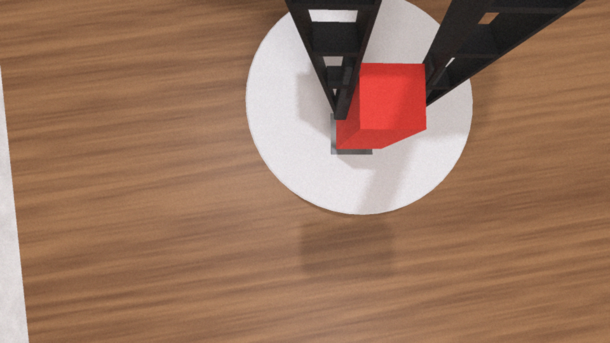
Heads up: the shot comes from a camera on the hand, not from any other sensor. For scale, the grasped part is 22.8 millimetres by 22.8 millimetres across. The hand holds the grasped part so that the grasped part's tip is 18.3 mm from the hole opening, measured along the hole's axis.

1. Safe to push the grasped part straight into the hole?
Yes. It's lined up and straight, so guide it straight in.
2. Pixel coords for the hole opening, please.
(351, 133)
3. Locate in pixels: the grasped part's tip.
(358, 126)
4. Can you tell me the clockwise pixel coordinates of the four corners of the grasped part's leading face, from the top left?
(335, 104), (380, 104), (380, 149), (336, 149)
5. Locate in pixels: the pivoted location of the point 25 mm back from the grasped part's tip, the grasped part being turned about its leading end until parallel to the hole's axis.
(370, 114)
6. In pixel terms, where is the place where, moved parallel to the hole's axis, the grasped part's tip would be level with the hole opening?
(351, 133)
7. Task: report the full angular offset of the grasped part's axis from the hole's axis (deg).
1°
